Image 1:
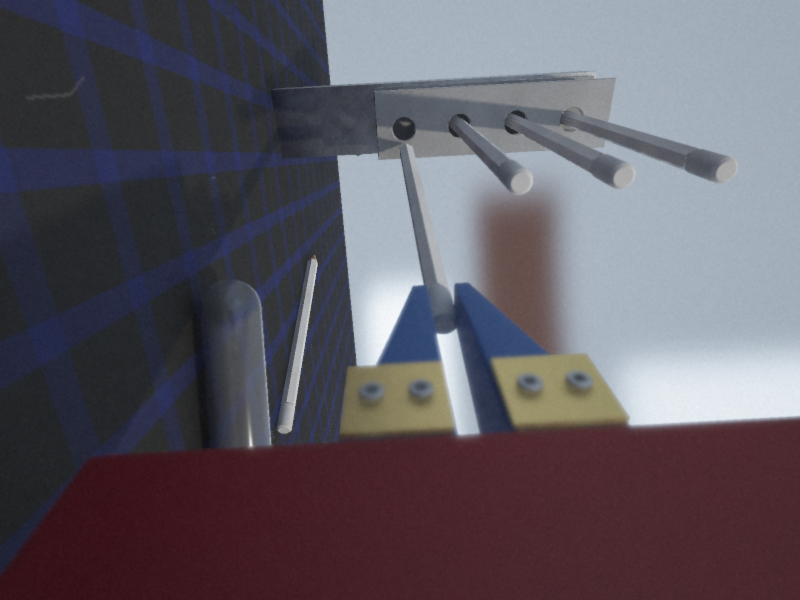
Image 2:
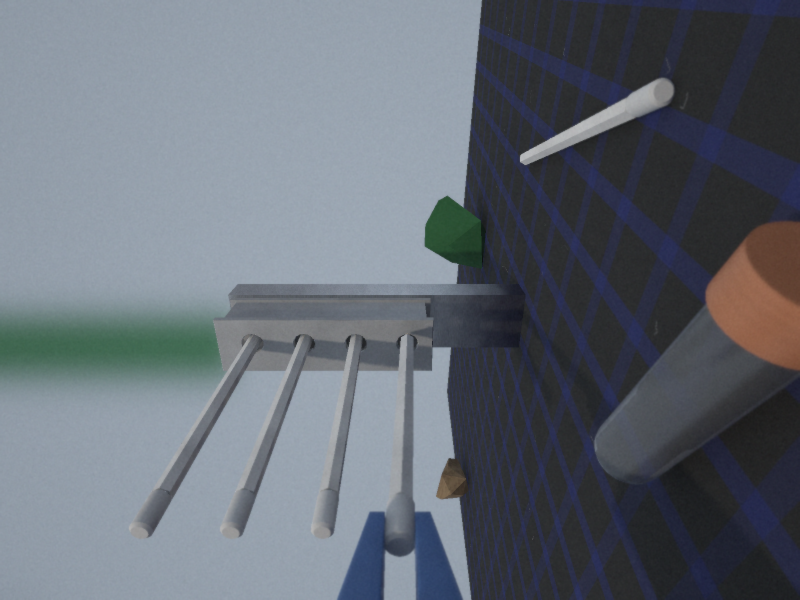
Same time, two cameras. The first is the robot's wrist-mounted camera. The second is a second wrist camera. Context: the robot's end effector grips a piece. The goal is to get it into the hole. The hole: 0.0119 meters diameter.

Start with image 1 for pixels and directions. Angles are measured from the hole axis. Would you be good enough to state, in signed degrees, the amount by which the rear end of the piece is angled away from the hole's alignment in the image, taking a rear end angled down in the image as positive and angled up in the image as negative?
+9°
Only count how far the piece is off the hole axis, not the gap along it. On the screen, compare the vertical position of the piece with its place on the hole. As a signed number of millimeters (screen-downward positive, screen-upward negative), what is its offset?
+7.3 mm
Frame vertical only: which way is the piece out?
Toward the bottom
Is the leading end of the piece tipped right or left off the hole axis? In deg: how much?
left, 2°
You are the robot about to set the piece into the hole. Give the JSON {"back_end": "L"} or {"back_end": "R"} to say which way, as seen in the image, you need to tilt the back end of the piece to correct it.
{"back_end": "L"}
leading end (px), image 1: (404, 143)
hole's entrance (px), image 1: (403, 129)
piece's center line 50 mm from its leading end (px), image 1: (412, 181)
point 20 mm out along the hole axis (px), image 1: (405, 134)
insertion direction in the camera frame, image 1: [-0.03, -0.48, 0.88]
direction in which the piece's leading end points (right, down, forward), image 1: [-0.06, -0.61, 0.79]
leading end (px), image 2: (407, 333)
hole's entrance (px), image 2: (407, 343)
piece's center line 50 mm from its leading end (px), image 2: (405, 371)
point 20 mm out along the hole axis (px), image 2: (408, 362)
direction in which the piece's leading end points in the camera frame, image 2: [0.03, -0.27, 0.96]
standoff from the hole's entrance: 1.5 mm
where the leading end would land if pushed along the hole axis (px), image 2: (407, 332)
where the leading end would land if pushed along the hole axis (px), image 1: (404, 143)
